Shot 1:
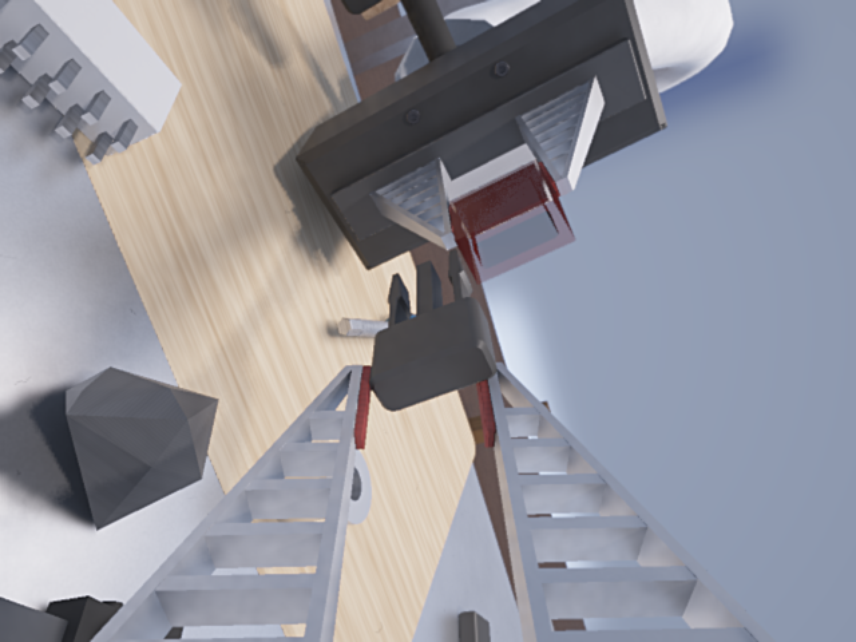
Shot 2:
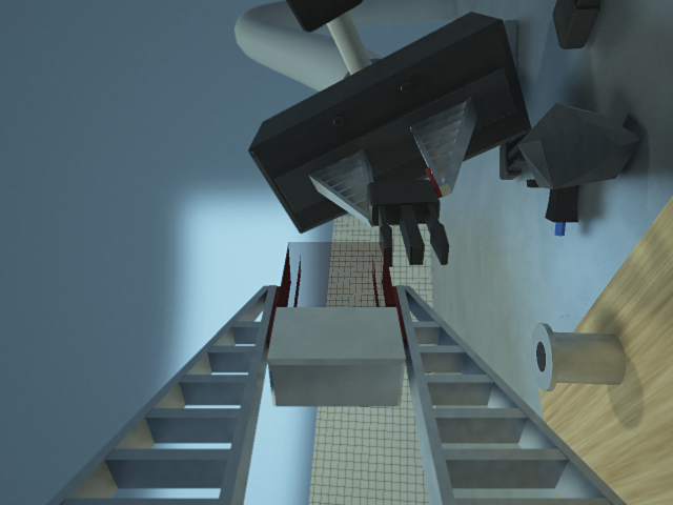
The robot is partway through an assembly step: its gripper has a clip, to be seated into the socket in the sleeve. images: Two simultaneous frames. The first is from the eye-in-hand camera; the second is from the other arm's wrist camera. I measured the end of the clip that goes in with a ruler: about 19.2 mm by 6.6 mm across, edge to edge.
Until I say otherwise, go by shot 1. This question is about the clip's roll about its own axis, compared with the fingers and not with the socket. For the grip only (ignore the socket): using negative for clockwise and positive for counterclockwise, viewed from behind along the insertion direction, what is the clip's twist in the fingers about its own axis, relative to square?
23.5°
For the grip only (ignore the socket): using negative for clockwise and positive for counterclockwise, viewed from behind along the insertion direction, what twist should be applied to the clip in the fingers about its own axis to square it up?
-23.5°
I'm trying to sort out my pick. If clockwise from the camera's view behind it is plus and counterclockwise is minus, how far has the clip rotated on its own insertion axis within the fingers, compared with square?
-23.5°
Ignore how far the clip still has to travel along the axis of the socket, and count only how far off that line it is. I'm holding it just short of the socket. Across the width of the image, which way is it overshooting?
To the left.
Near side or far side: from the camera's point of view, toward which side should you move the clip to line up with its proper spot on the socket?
Near side
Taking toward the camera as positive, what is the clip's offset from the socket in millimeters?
-4 mm
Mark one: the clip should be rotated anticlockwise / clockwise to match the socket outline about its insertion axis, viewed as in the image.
anticlockwise
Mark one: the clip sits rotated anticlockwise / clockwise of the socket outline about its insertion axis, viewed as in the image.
clockwise
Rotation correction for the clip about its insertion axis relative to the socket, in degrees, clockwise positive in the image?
-3.1
